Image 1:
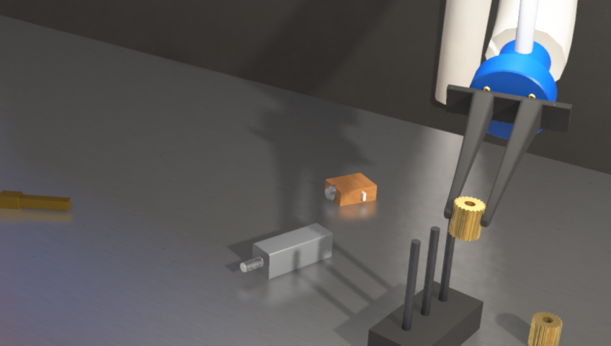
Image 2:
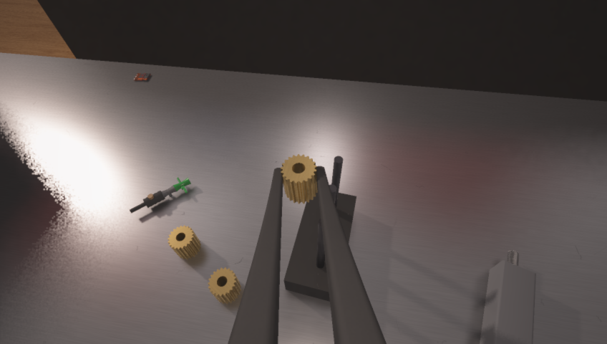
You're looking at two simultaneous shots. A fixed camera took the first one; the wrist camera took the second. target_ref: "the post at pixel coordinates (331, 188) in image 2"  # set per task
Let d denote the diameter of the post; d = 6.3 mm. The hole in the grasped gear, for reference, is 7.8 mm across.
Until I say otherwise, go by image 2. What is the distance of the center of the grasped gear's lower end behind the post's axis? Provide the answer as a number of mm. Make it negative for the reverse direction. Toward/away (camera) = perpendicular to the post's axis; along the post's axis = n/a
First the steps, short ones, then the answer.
Image 2: leading end at (301, 189), post at (331, 188)
Image 1: leading end at (464, 233), post at (435, 228)
Let g be the gap along the axis, d the offset away from image 2's camera, and s the offset to the right in image 2
s ≈ -19.4 mm
In image 2 it looks -3.1 mm out along the axis: 0.56 g + 0.82 d + 0.07 s = -3.1
In image 1 it looks -0.9 mm out along the axis: 0.89 g - 0.44 d + 0.13 s = -0.9
Solving: g = 0.6 mm, d = -2.5 mm
Final answer: -2.5

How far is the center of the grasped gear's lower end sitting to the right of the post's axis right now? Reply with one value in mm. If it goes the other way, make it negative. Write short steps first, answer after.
Leading end at (301, 189), post at (331, 188)
Gap along the axis ≈ 0.7 mm
Pushed straight on, it lands at (301, 190)
Its miss has a component of 30.3 px to the left
Scale that way ≈ 1.57 px/mm
Offset = 30.3 / 1.57 = 19.3 mm
Final answer: -19.3

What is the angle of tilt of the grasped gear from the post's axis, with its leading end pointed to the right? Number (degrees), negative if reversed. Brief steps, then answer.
Leading end at (301, 189)
20 mm back along its center line: (298, 170)
If it were straight, that would be at (300, 170)
The difference has a component of 1.7 px to the left
At about 1.71 px/mm, that's 1.7 / 1.71 = 1.0 mm
Its back end leans asin(1.0 / 20) = 3° that way, so its leading end points to the right
Final answer: +3
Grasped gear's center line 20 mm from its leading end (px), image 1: (469, 207)
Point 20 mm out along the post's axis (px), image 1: (438, 202)
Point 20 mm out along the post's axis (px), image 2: (333, 169)
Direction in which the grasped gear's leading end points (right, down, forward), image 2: [0.07, 0.62, 0.78]
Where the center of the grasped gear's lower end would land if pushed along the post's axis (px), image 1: (463, 234)

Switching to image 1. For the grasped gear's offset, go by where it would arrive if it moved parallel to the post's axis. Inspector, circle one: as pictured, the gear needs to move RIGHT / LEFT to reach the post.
Left
